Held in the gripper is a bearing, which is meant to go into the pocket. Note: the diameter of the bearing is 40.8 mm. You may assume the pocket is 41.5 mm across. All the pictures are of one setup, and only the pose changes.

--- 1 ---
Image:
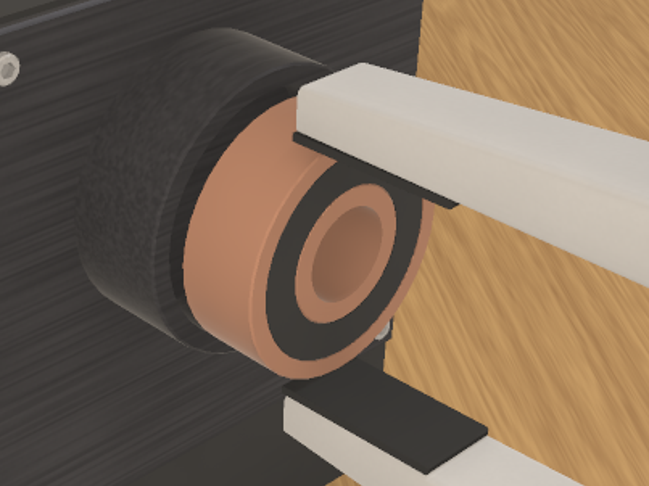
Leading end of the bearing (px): (280, 220)
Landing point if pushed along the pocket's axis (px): (267, 213)
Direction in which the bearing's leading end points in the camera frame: [-0.69, -0.35, 0.64]
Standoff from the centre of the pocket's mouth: 2.8 mm

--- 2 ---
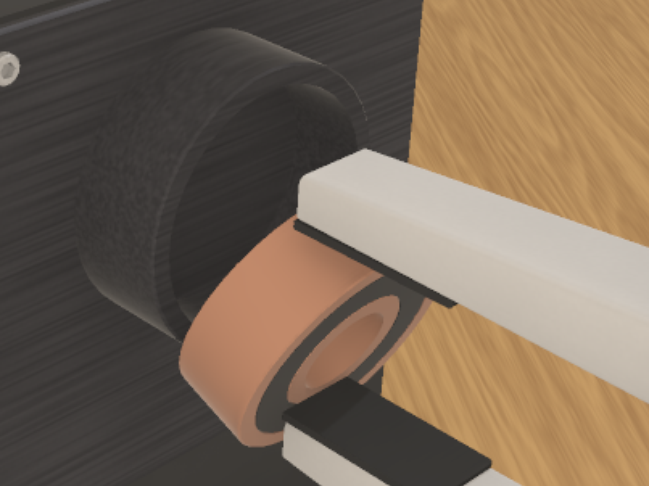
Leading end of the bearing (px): (284, 287)
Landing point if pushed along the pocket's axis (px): (246, 267)
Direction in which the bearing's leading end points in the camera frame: [-0.63, -0.65, 0.42]
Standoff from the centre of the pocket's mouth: 8.0 mm

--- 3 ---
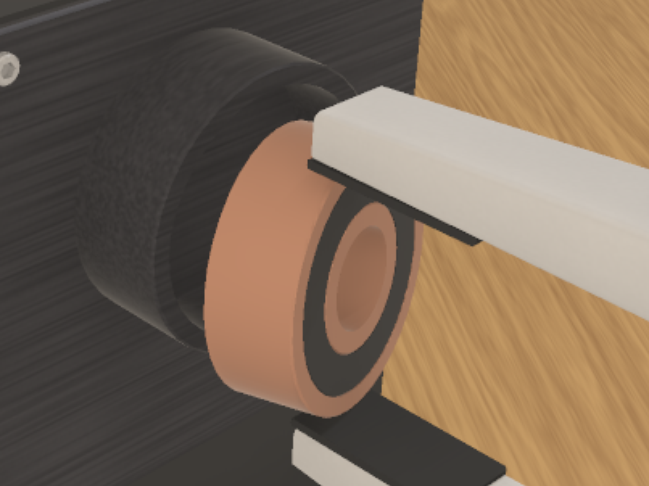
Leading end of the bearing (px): (278, 257)
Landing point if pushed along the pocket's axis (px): (225, 229)
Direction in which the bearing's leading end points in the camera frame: [-0.84, -0.20, 0.50]
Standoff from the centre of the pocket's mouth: 11.0 mm

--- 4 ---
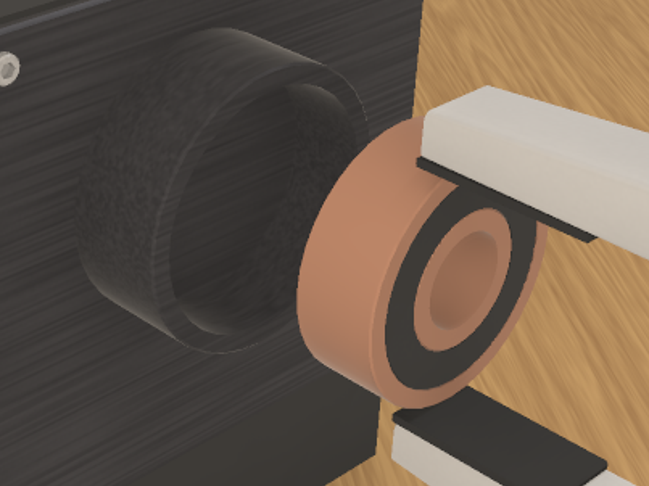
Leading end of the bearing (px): (391, 244)
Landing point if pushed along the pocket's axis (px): (296, 198)
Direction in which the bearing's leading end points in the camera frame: [-0.69, -0.35, 0.64]
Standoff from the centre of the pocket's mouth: 19.3 mm

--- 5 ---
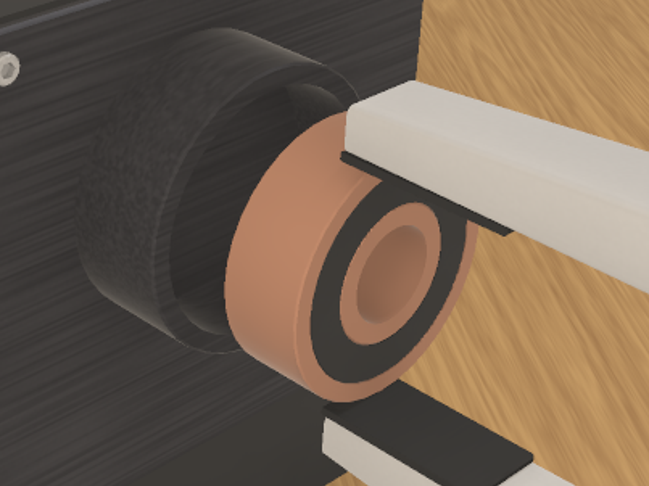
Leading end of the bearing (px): (322, 239)
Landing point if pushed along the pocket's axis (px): (268, 211)
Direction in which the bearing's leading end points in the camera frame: [-0.69, -0.35, 0.64]
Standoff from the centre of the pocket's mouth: 11.2 mm

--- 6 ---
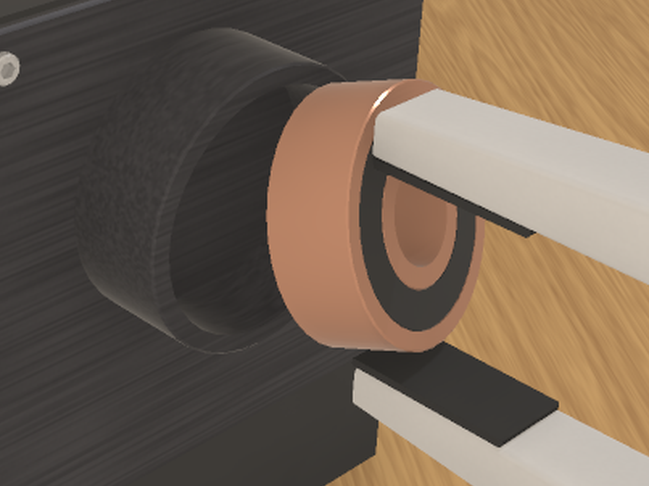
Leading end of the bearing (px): (343, 214)
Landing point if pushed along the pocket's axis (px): (305, 196)
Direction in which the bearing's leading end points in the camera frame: [-0.79, 0.02, 0.61]
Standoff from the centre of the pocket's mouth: 7.9 mm

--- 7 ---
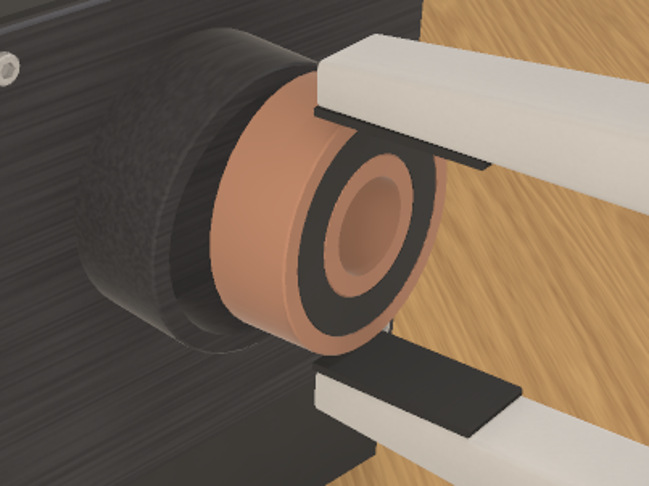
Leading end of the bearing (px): (297, 199)
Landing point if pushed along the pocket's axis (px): (282, 192)
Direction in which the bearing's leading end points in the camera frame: [-0.75, -0.27, 0.61]
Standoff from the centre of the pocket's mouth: 3.2 mm

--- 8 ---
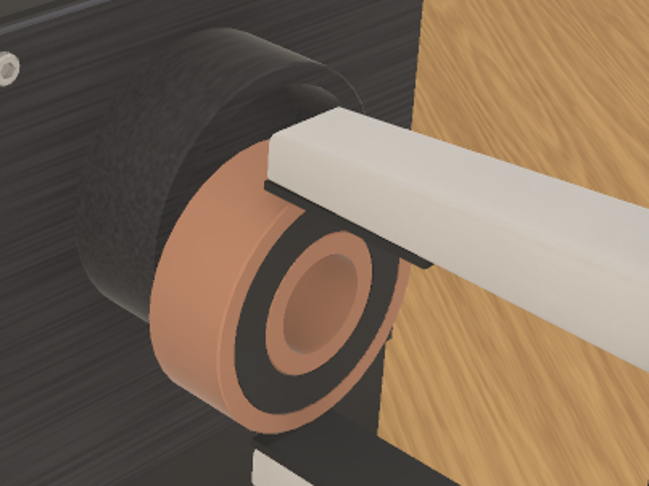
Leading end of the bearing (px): (252, 266)
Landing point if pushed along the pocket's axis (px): (214, 246)
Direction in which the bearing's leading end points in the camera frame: [-0.69, -0.35, 0.64]
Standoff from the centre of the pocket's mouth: 8.0 mm
